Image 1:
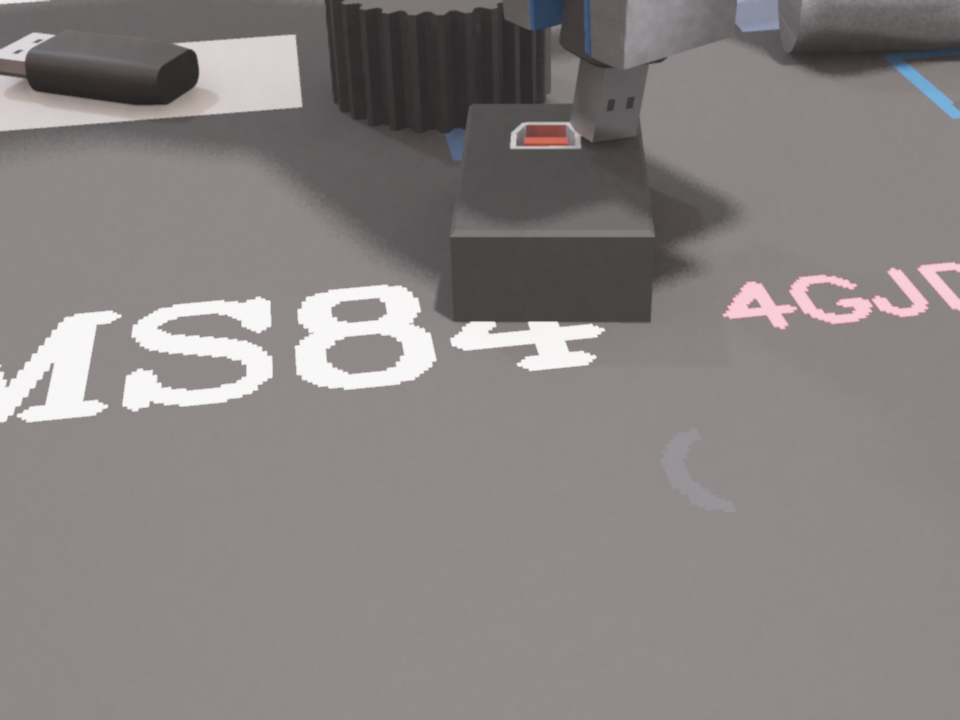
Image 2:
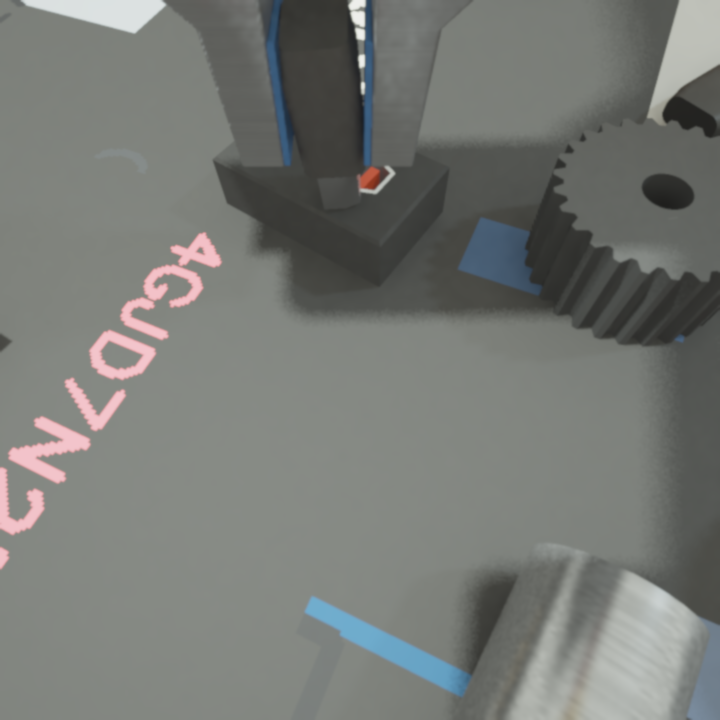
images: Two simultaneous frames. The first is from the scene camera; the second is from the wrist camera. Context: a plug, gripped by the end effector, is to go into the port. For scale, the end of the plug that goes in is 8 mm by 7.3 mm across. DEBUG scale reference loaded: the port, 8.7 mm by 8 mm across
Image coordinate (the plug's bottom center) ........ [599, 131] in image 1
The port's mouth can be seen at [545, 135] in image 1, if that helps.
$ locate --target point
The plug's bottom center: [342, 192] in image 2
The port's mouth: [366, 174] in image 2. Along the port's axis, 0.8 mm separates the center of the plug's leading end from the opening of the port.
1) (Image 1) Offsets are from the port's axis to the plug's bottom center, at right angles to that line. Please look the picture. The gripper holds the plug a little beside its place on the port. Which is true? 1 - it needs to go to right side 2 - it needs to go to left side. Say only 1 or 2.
2

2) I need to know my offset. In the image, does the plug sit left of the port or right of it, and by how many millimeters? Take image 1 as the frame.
Right of it, 7.9 mm

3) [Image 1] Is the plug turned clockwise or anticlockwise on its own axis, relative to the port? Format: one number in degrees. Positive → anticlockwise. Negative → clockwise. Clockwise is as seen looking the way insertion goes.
+35

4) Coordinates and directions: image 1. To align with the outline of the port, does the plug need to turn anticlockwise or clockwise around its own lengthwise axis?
clockwise

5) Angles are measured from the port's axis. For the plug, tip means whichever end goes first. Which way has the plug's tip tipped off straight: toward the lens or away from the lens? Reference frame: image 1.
Toward the lens, by 2°.

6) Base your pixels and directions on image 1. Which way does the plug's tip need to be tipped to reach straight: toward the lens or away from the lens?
Away from the lens, by 2°.

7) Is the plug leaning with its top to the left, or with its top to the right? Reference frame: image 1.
Top to the right
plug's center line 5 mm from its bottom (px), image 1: [604, 99]
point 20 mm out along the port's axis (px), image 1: [545, 3]
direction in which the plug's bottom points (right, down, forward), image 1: [-0.12, 0.85, 0.52]
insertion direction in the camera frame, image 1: [0.03, 0.84, 0.54]
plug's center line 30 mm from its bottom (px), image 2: [320, 61]
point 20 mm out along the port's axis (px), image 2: [365, 84]
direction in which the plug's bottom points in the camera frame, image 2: [0.08, 0.36, 0.93]
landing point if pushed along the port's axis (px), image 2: [342, 196]
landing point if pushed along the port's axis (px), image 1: [598, 136]

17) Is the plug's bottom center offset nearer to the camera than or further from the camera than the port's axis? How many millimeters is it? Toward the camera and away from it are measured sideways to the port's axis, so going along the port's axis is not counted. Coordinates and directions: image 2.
nearer, 6.0 mm
